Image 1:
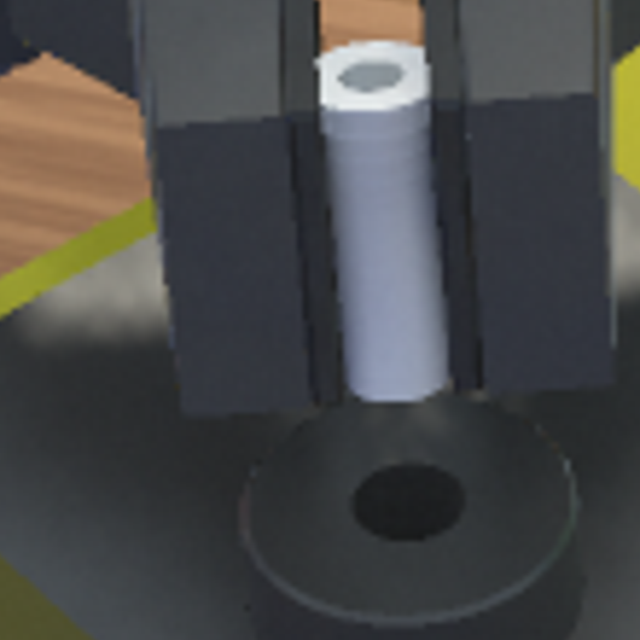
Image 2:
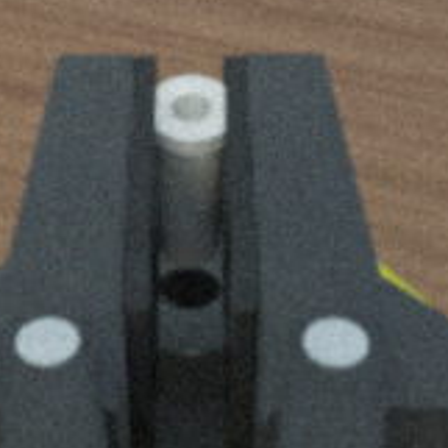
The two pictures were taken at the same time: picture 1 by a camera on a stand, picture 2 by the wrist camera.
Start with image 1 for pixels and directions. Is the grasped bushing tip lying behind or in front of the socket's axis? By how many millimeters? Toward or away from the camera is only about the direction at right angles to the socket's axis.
behind, 2 mm
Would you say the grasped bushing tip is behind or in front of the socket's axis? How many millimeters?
behind, 2 mm
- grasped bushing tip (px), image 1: (398, 375)
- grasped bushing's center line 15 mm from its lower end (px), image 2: (190, 149)
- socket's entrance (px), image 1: (408, 502)
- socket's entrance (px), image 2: (189, 287)
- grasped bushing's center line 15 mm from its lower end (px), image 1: (379, 161)
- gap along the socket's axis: 8 mm
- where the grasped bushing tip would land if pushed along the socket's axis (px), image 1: (406, 474)
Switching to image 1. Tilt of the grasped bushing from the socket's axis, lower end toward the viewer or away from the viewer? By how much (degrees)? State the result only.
toward, 12 deg
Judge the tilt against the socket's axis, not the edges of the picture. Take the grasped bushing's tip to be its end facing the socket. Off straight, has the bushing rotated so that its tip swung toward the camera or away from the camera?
Toward the camera
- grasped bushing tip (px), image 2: (189, 245)
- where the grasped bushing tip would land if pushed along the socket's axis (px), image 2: (190, 302)
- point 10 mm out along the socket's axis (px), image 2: (189, 218)
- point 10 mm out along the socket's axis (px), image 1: (398, 382)
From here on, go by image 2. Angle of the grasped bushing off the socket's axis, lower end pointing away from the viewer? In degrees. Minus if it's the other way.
+12
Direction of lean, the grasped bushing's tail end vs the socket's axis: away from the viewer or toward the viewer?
toward
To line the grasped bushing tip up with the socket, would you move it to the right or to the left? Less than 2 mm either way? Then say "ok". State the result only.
ok
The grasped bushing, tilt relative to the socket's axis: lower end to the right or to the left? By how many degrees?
0 deg
